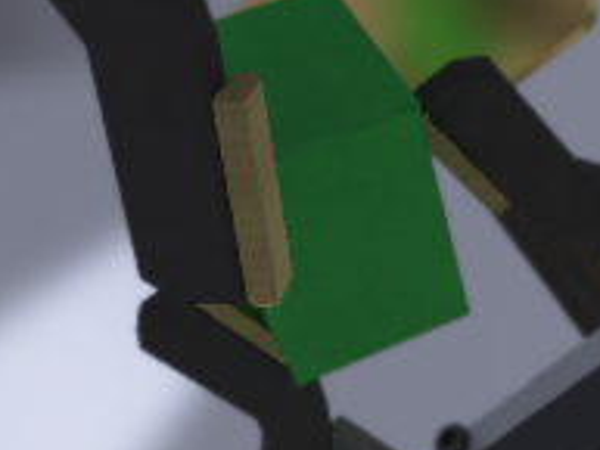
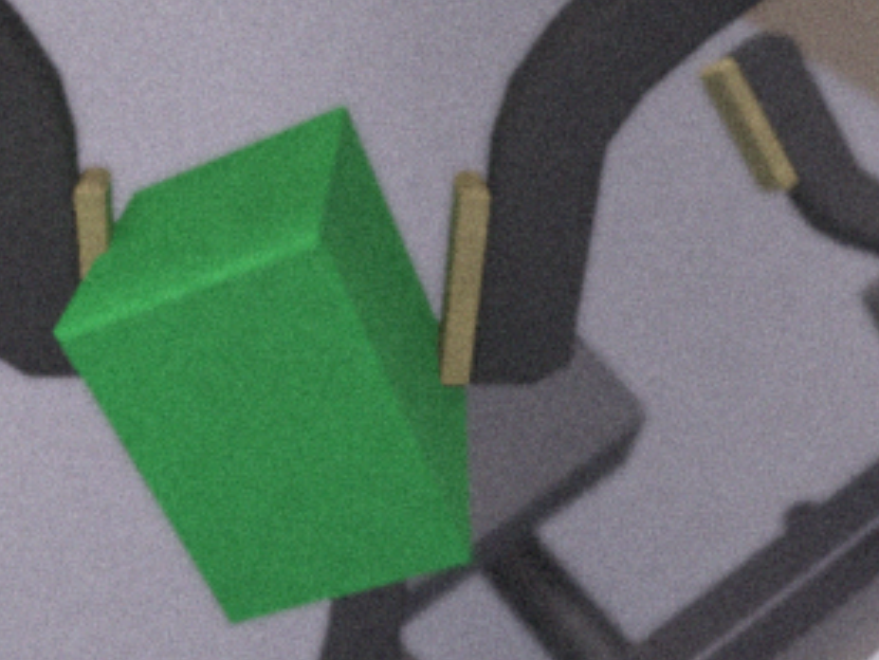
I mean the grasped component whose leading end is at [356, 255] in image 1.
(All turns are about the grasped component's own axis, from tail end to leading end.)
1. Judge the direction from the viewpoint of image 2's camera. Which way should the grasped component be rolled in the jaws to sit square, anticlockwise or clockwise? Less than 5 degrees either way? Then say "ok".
Clockwise
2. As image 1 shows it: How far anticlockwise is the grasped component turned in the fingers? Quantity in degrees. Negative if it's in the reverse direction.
-25
